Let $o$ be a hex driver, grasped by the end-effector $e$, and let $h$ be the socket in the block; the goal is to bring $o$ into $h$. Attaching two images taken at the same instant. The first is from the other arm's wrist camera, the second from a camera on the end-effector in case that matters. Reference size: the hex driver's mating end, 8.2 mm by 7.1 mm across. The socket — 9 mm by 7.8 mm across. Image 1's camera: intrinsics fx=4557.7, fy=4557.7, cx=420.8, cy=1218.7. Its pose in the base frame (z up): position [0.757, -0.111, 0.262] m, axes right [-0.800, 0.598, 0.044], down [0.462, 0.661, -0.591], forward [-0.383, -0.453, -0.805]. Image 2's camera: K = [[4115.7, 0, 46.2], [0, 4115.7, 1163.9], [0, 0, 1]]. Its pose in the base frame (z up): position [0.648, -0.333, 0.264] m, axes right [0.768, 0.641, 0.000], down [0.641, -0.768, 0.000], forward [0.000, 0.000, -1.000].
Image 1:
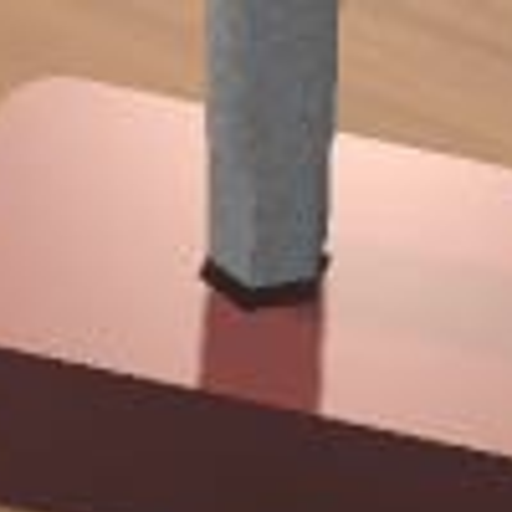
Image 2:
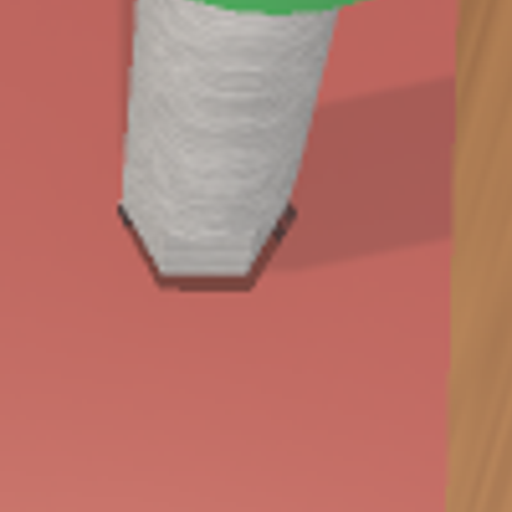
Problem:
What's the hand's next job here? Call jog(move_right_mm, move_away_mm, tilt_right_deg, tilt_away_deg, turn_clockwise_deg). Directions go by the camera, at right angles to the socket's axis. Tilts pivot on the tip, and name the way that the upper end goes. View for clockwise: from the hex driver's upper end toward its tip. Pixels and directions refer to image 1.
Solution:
jog(-0.1, -0.2, 0, 0, 1)
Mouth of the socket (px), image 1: (264, 266)
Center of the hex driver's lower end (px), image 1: (267, 252)
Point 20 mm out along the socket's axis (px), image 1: (270, 18)
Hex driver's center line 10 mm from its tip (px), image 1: (269, 131)
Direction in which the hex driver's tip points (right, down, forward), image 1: [-0.04, 0.59, 0.81]
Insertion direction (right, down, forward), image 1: [-0.04, 0.59, 0.81]
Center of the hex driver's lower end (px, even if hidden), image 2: (204, 205)
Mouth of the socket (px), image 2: (207, 212)
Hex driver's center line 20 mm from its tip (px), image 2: (221, 100)
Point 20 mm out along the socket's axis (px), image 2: (224, 108)
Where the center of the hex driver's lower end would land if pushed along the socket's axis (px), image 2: (203, 210)
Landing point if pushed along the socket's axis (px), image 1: (266, 265)
